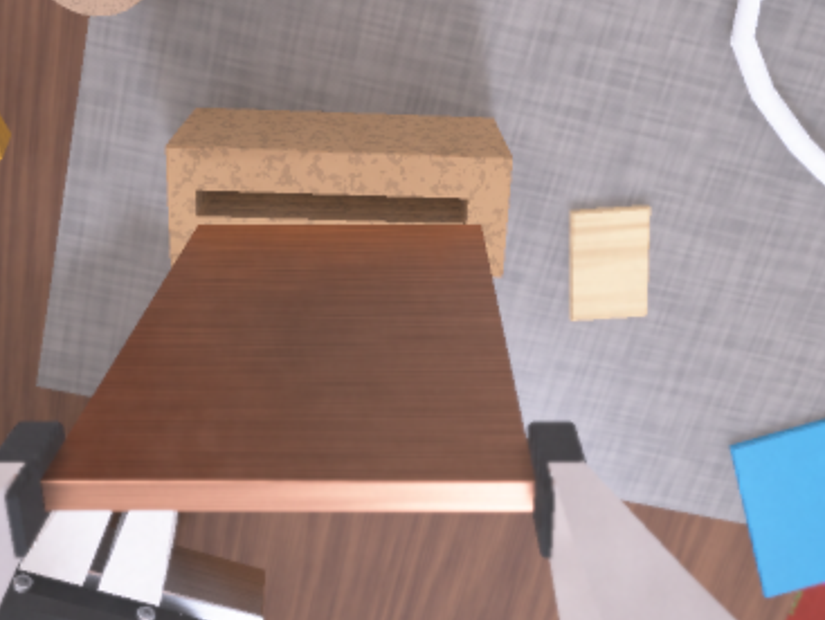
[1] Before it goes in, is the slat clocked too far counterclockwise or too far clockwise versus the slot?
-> counterclockwise
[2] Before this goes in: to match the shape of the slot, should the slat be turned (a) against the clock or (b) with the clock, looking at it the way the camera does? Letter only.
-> b
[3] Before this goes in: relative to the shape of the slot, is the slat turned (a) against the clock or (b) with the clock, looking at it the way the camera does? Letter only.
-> a
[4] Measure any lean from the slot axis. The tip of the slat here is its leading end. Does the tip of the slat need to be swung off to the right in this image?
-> No.
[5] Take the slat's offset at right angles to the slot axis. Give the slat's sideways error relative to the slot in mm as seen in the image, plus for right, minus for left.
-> +2.5 mm
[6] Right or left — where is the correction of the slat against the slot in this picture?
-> Left
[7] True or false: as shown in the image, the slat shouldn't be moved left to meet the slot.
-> False
